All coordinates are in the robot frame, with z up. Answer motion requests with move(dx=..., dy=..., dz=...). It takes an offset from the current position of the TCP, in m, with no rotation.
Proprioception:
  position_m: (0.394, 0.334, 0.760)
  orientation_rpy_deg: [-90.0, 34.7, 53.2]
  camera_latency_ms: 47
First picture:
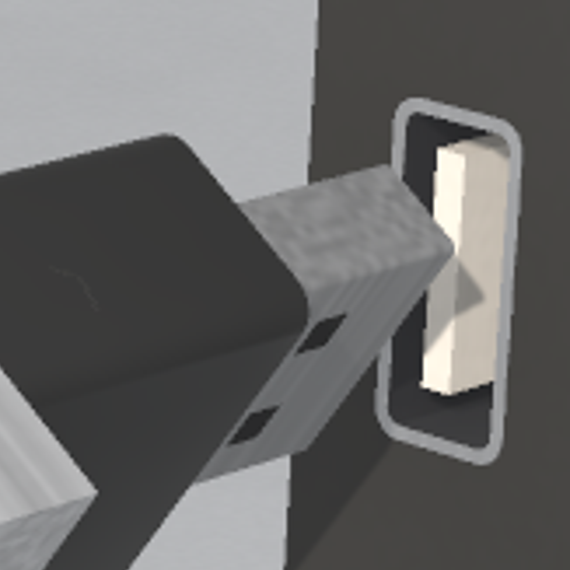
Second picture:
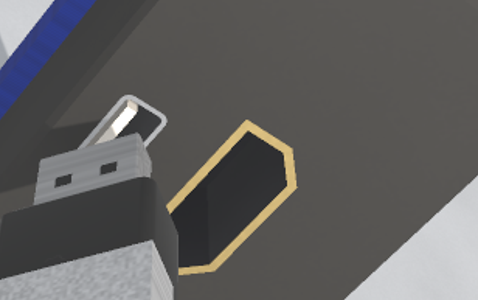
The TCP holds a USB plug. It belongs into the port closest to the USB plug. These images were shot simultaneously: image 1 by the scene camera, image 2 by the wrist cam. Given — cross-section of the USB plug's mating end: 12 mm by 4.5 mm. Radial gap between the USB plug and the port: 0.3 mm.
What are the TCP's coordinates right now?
(0.394, 0.334, 0.760)
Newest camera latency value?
47 ms
